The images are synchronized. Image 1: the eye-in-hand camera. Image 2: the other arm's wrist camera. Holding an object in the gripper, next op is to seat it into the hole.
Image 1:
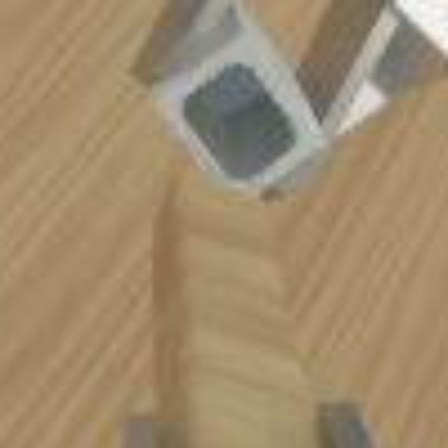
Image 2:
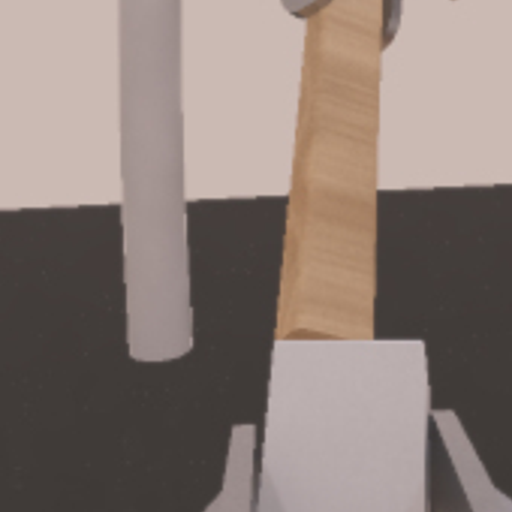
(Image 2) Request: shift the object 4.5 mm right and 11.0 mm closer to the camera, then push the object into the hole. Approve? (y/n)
No. Twist the object 33° clockwise, as seen from its tail end. Then make that move, and guide it straight in.
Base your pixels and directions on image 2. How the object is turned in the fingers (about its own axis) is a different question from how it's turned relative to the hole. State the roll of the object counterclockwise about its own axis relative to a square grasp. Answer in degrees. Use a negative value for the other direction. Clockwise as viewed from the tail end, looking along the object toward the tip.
-22
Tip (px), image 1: (206, 217)
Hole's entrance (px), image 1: (239, 123)
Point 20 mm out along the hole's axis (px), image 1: (250, 167)
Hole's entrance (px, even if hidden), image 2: (354, 362)
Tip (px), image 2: (323, 347)
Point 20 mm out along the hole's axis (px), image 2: (360, 227)
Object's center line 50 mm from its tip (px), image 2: (340, 76)
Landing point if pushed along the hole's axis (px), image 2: (320, 389)
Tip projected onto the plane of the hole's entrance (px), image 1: (204, 202)
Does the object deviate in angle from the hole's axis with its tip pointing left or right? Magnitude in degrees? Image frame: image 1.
0°
